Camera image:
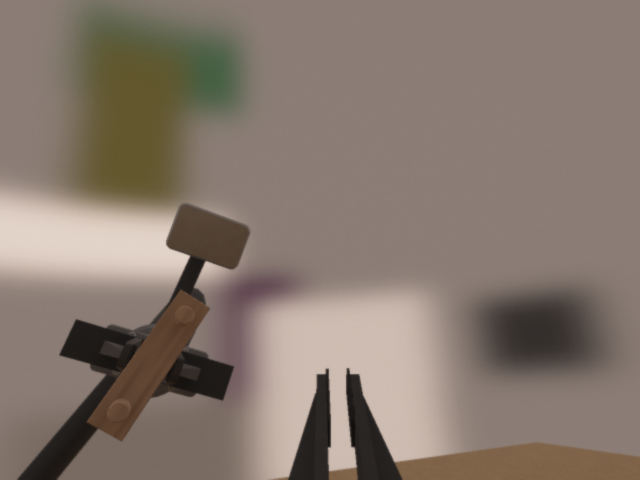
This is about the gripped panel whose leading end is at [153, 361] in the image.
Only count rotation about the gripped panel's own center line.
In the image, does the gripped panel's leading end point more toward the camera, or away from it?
Toward

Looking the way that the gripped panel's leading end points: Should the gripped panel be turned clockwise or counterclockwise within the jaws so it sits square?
Clockwise

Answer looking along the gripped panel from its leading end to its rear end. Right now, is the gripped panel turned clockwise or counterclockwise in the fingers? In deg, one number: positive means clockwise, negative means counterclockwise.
14
